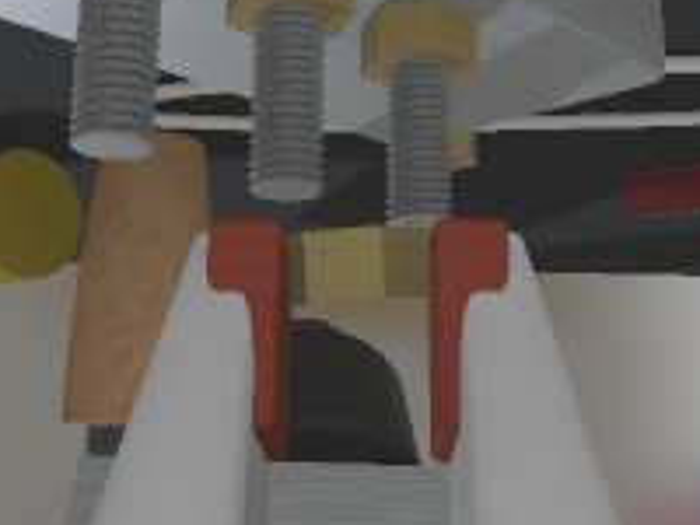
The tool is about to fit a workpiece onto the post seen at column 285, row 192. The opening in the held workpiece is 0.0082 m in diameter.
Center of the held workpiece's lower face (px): (356, 232)
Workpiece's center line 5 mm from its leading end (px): (359, 282)
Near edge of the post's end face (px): (284, 183)
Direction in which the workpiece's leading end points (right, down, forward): [-0.07, -0.99, 0.11]
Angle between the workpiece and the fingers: 18.8°
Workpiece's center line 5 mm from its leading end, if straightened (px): (355, 281)
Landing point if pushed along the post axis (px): (356, 179)
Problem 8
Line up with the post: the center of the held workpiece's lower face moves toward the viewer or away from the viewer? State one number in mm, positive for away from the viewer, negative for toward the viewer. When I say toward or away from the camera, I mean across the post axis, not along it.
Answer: 5.7
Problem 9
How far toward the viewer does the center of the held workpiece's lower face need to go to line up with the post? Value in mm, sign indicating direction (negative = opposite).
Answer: -5.7
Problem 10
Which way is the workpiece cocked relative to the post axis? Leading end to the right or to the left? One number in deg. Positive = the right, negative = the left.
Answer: -4.5
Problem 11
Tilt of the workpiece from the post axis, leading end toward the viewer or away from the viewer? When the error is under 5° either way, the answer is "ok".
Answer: Toward
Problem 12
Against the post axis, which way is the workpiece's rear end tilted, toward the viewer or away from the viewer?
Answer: Away
